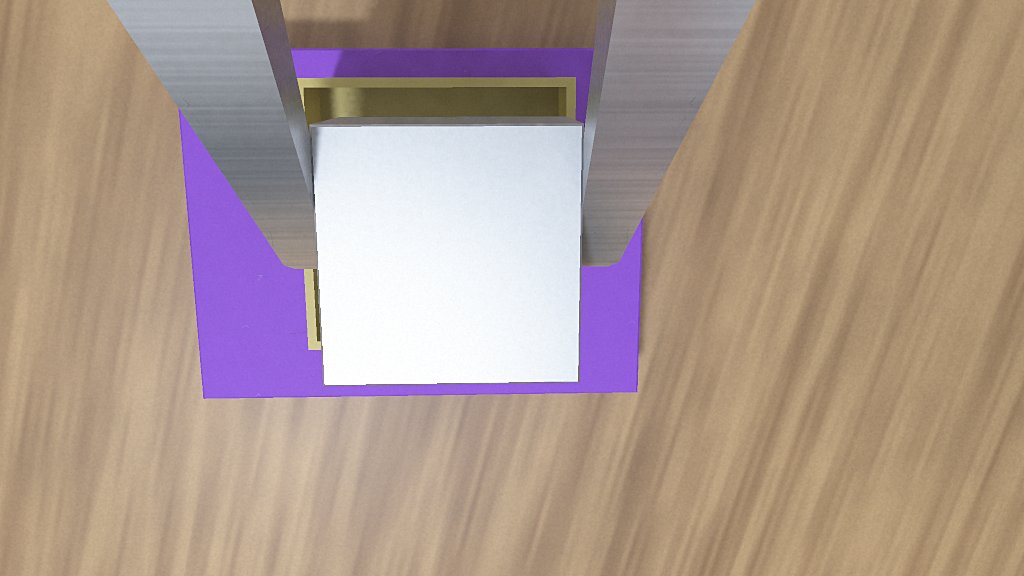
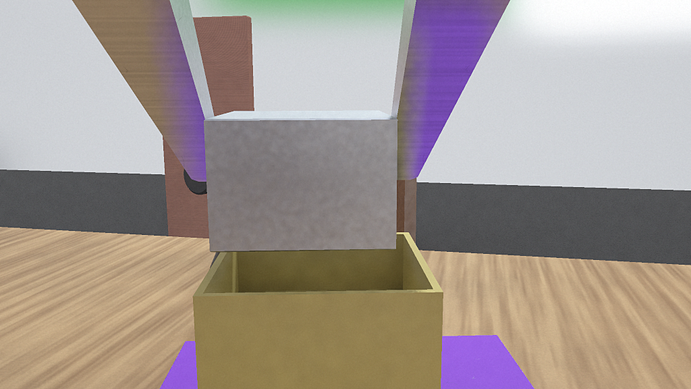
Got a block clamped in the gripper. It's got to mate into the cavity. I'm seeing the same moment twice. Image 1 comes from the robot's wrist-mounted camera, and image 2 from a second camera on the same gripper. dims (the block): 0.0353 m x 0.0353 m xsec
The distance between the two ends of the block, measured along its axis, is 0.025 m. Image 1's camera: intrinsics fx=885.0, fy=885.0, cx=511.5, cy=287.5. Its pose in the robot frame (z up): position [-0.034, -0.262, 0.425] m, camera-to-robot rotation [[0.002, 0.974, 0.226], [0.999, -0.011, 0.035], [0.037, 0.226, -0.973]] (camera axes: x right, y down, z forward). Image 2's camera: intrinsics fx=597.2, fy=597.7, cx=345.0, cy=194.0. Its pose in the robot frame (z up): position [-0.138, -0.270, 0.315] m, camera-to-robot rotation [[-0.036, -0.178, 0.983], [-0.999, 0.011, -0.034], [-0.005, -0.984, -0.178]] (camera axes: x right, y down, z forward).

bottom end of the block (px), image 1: (454, 228)
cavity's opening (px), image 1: (438, 217)
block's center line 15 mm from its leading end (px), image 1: (452, 245)
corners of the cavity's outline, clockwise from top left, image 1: (303, 87), (566, 86), (563, 338), (317, 341)
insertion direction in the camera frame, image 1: [-0.04, -0.23, 0.97]
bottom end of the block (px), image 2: (306, 229)
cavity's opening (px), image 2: (319, 258)
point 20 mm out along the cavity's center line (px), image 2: (318, 168)
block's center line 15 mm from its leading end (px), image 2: (305, 161)
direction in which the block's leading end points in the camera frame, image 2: [0.00, 0.98, 0.18]
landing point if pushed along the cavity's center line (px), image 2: (306, 257)
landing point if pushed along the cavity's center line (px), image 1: (455, 222)
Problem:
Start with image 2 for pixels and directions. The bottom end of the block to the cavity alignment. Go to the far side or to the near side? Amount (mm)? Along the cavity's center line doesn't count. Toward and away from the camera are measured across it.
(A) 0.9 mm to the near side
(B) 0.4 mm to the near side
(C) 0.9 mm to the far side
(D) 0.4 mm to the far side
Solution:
A
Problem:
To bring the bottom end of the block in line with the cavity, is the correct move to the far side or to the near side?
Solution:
near side
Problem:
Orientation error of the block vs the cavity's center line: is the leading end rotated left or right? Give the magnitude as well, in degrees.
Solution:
0 degrees
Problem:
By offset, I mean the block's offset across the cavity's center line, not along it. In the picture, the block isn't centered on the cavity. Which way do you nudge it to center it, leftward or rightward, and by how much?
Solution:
Rightward, 2.9 mm
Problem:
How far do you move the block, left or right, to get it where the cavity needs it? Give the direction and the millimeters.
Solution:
2.9 mm right
